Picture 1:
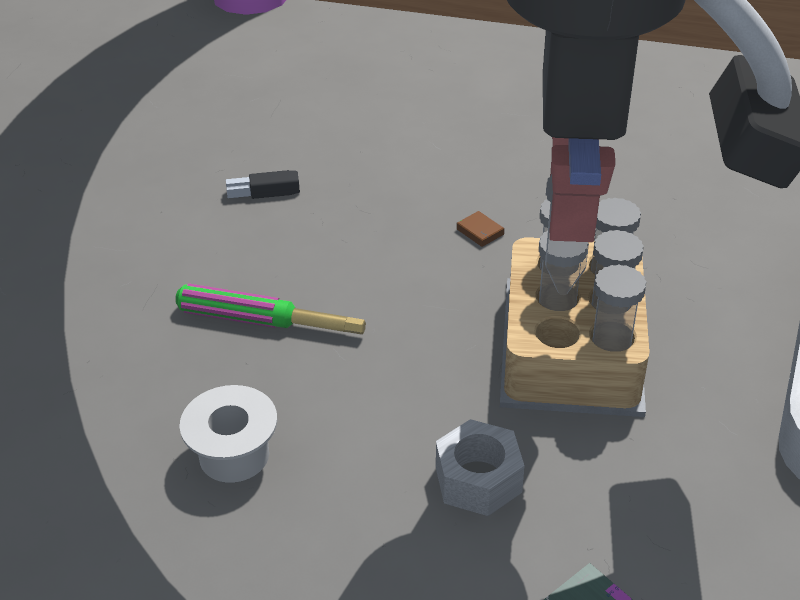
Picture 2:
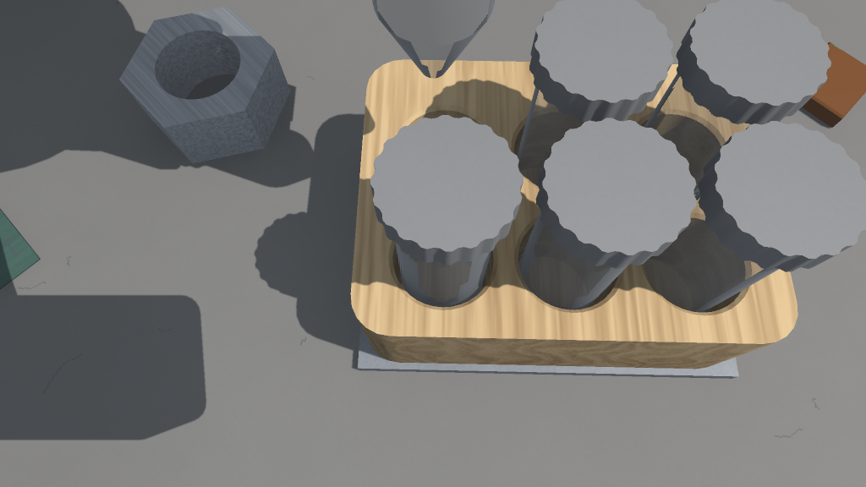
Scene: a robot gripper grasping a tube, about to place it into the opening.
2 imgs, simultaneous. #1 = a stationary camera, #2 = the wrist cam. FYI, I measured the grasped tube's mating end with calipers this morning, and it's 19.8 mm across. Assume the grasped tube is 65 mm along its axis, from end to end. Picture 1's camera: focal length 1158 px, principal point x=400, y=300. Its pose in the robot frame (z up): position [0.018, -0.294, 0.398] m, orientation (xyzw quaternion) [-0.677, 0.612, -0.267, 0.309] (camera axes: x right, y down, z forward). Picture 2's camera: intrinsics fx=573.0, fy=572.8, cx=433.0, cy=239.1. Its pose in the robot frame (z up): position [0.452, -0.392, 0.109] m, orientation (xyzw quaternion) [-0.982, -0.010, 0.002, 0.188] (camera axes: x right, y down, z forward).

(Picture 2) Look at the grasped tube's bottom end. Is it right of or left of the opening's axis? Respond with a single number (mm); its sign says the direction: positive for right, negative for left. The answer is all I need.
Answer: -2.7
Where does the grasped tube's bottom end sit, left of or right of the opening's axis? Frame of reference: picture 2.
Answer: Left
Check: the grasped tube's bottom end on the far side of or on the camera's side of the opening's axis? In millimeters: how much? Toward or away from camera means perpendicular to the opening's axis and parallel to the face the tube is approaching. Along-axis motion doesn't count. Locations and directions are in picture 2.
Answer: 0.2 mm to the camera's side
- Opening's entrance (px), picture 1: x=557, y=331
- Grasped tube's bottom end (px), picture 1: x=562, y=291
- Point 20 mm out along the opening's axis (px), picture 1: x=560, y=302
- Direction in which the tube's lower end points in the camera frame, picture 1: [0.02, 0.75, 0.67]
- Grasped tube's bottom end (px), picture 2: x=433, y=67
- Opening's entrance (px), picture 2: x=445, y=147
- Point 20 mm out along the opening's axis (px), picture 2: x=446, y=97
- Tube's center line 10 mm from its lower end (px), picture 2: x=433, y=30
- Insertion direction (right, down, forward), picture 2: [0.00, 0.37, 0.93]
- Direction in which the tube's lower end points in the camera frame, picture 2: [0.00, 0.37, 0.93]
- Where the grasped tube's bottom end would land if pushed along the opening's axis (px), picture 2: x=433, y=148
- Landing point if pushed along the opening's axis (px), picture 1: x=558, y=335
